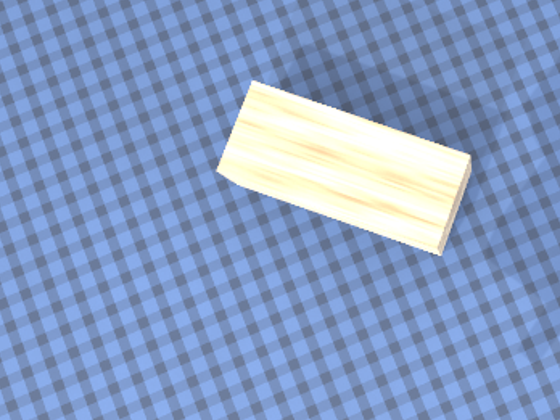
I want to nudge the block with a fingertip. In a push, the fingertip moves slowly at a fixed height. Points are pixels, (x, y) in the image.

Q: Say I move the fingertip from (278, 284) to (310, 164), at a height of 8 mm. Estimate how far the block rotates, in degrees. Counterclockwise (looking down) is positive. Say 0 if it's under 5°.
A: -30
